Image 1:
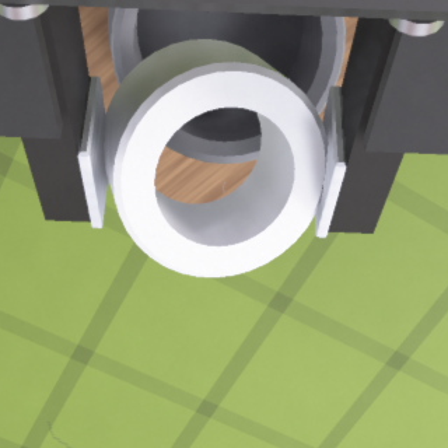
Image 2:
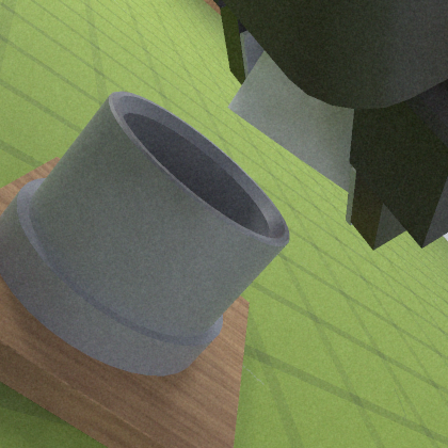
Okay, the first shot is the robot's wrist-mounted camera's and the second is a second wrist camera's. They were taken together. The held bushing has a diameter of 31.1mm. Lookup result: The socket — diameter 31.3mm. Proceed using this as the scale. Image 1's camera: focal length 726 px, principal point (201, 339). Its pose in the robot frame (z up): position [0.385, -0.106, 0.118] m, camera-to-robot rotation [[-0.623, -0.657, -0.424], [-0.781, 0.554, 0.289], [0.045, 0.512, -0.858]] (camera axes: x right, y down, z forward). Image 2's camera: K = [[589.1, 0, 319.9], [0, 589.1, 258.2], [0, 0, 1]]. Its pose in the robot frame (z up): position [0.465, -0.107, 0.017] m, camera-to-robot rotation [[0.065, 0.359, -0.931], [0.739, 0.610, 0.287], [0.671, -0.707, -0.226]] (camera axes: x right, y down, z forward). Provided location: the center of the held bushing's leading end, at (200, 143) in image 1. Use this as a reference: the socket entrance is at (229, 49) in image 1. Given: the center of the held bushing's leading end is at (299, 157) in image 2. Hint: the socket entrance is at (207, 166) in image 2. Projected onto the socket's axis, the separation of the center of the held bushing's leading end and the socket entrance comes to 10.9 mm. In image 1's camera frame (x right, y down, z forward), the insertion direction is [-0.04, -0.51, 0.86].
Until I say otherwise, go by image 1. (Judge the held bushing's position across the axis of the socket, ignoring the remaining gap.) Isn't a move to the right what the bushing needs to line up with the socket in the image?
Yes
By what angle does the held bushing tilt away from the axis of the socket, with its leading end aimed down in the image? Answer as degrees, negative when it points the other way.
-2
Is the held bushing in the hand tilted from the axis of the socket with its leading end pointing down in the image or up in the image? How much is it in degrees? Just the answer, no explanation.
2° up
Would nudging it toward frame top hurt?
No
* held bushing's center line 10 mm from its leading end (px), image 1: (214, 164)
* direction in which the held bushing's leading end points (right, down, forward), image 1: [-0.21, -0.53, 0.82]
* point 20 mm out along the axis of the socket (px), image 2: (283, 76)
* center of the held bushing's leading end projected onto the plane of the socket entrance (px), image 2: (260, 200)
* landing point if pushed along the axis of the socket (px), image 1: (197, 125)
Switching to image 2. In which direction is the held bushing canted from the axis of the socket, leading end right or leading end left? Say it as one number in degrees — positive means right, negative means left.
7
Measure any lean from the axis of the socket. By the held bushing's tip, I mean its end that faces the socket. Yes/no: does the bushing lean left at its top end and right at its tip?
yes
